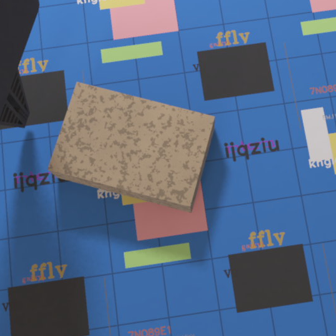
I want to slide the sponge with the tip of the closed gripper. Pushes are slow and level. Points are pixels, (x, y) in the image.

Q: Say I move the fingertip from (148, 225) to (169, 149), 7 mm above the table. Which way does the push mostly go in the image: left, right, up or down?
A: up

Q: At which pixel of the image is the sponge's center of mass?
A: (134, 147)

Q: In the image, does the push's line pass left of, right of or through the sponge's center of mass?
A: Right of it

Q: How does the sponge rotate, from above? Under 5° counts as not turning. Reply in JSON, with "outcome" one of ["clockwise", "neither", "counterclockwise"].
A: {"outcome": "counterclockwise"}
